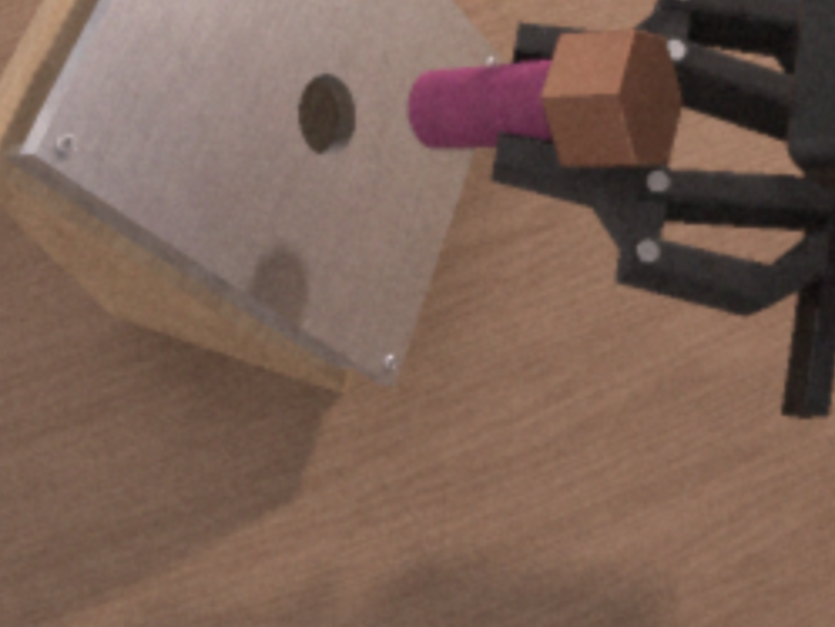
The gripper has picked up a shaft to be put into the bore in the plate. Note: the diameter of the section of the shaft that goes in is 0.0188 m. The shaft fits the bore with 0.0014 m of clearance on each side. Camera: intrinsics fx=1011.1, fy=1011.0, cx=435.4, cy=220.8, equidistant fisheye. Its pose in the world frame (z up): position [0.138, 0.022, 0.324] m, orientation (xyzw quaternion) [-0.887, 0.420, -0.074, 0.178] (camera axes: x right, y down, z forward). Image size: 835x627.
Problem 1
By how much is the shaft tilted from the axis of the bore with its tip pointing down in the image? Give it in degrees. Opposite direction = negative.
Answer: 0.0
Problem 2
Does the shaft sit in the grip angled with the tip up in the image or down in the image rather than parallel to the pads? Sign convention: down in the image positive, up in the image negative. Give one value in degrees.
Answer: -0.1
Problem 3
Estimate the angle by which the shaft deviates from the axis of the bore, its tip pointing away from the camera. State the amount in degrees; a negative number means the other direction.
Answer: 0.4
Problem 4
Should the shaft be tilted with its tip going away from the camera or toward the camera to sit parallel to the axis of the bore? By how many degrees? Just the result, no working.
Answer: 0.4° toward
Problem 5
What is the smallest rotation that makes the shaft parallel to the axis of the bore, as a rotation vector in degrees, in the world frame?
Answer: [0, 0, 0]
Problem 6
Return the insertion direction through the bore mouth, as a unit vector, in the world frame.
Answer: [-0.31, 0.78, -0.55]
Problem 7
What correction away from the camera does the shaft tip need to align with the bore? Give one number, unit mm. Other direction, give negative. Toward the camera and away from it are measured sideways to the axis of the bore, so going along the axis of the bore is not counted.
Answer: 1
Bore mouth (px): (328,115)
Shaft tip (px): (427,110)
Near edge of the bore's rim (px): (298,117)
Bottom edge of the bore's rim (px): (330,156)
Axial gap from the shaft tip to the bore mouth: 34 mm
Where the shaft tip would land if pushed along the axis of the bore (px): (325,116)
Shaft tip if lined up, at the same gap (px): (429,108)
